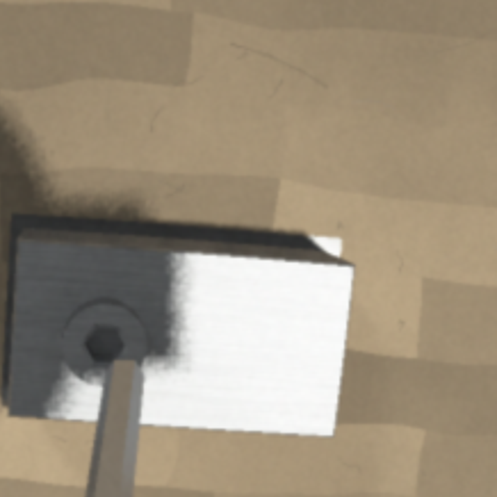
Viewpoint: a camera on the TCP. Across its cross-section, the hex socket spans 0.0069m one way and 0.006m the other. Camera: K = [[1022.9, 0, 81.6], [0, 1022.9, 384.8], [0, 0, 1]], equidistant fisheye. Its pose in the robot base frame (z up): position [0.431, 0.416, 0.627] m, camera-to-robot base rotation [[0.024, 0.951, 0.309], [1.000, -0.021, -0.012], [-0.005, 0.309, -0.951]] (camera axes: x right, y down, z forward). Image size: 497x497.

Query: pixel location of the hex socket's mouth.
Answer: (104, 346)

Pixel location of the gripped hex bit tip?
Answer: (124, 373)

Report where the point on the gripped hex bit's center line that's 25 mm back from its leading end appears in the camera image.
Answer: (112, 472)

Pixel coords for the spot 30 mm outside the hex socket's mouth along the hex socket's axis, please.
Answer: (109, 388)

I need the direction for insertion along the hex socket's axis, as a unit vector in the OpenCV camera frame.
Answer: [0.00, -0.24, 0.97]

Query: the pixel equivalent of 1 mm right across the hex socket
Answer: 5.9

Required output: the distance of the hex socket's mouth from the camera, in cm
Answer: 17.3 cm

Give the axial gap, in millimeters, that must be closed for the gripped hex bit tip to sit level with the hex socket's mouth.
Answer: Unclear when looking along the axis: about 13 to 31 mm. A side view would help.

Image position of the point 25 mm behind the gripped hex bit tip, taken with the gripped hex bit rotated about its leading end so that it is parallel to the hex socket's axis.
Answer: (132, 416)

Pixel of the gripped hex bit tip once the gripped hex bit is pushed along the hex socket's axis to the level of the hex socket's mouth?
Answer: (121, 352)

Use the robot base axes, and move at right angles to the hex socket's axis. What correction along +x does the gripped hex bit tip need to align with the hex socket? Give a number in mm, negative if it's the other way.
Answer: -1

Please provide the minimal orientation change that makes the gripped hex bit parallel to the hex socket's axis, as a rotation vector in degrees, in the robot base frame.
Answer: [-6, -19, 0]

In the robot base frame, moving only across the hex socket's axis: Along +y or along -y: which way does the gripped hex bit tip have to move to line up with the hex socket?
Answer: -y

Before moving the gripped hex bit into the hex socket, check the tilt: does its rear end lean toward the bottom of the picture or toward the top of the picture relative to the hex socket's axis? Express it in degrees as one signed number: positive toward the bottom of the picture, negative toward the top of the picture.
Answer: +19.1

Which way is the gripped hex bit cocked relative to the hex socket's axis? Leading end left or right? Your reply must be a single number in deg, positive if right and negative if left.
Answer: +5.9

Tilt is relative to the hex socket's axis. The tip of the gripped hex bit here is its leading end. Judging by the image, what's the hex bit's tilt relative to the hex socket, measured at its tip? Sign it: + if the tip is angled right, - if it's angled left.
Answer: 5.9°

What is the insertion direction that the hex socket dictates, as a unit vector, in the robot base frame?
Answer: [0.08, -0.01, -1.00]

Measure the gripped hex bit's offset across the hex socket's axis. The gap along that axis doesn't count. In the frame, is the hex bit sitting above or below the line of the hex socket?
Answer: Below

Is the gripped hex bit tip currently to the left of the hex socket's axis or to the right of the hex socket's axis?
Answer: Right

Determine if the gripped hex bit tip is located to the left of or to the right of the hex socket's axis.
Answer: Right

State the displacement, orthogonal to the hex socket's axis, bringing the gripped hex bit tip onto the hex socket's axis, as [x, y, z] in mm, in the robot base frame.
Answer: [-1.1, -2.7, -0.1]

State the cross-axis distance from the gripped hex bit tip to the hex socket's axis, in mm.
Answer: 3 mm
